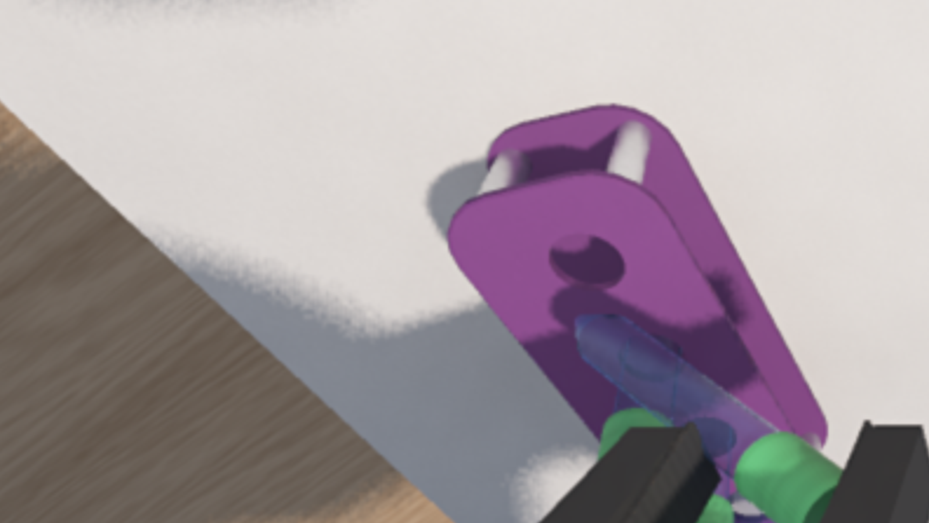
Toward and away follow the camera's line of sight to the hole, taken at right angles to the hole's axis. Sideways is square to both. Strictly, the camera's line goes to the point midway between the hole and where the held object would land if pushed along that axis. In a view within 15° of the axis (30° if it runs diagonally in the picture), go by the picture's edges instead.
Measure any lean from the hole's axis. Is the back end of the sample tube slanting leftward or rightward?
It slants rightward.
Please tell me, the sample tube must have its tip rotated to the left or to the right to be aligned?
To the right.
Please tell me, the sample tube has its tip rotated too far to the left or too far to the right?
Too far to the left.
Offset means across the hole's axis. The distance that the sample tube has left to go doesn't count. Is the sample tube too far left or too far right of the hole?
right
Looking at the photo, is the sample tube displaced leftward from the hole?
No
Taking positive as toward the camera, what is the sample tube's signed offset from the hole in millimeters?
-2.4 mm
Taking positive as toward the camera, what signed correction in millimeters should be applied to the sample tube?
+2.4 mm
